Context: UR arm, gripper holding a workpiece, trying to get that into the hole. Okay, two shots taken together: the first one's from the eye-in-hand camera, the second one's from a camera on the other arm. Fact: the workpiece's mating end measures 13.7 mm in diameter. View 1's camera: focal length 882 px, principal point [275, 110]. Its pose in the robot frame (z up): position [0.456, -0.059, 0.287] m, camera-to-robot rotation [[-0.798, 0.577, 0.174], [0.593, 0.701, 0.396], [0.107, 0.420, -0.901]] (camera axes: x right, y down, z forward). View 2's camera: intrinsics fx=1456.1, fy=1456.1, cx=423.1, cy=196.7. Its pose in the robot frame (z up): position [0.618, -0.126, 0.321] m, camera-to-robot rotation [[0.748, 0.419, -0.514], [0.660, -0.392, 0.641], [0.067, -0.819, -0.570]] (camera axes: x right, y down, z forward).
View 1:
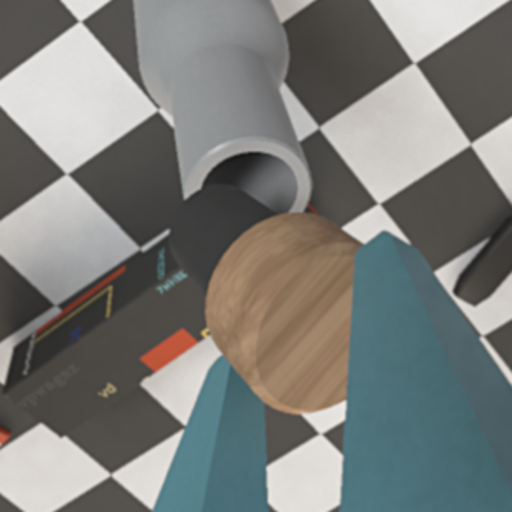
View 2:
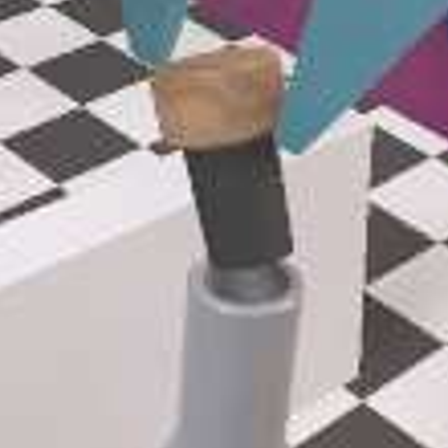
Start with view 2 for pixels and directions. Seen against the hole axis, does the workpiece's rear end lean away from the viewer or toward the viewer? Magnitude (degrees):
Away, 15°
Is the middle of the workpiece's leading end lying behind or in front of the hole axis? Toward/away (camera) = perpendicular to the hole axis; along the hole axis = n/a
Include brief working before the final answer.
View 2: leading end at [252, 256], hole at [246, 279]
View 1: leading end at [214, 229], hole at [249, 193]
Let g be the gap along the axis, d the offset away from view 2's camera, and s the offset to the right in view 2
s ≈ 0.5 mm
In view 2 it looks 3.6 mm out along the axis: 0.83 g + 0.56 d = 3.6
In view 1 it looks -5.6 mm across the axis (right is positive): 0.93 d - 0.36 s = -5.6
Solving: g = 8.3 mm, d = -5.8 mm
Answer: In front
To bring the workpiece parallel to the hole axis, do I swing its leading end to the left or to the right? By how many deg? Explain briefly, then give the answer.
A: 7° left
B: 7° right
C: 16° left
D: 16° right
Leading end at [252, 256]
30 mm back along its center line: [213, 59]
If it were straight, that would be at [269, 75]
The difference has a component of 58.4 px to the left
At about 7.13 px/mm, that's 58.4 / 7.13 = 8.2 mm
Its rear end leans asin(8.2 / 30) = 16° that way, so its leading end points to the right
Answer: C
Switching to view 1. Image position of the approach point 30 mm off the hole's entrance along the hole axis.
[288, 347]
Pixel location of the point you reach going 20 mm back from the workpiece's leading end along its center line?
[285, 293]
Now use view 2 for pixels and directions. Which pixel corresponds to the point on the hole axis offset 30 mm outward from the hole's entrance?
[262, 108]
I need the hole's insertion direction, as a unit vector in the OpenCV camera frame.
[-0.14, 0.86, 0.50]
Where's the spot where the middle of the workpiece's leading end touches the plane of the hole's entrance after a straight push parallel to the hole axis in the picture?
[247, 301]
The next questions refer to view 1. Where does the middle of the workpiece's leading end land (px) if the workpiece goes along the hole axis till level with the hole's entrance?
[207, 194]
